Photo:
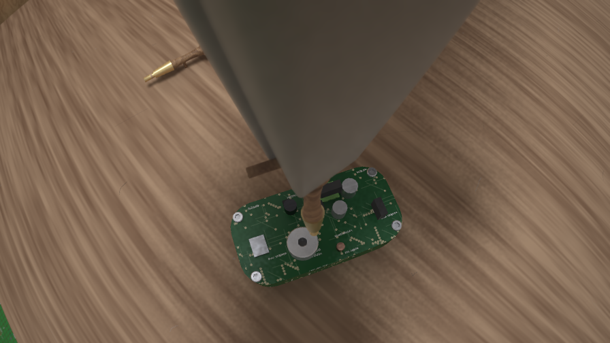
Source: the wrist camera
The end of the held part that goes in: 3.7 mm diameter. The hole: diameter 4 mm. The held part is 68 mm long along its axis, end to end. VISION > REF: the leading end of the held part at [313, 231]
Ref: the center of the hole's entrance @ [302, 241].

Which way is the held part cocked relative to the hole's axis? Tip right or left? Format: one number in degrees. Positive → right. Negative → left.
3
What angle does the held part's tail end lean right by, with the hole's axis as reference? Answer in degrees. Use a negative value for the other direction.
-3
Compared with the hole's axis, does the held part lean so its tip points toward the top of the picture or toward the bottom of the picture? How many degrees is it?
3° down
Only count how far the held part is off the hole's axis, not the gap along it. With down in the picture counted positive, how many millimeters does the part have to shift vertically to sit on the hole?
1.4 mm
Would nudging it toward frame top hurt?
Yes
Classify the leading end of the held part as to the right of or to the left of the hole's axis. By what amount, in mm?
4.6 mm right
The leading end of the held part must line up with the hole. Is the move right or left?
left
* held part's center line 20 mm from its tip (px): [312, 214]
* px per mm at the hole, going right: 2.3
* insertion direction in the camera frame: [0.00, 0.41, 0.91]
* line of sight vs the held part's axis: 17°
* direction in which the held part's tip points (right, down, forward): [0.04, 0.47, 0.88]
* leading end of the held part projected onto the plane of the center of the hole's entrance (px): [313, 238]
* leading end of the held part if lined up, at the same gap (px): [302, 235]
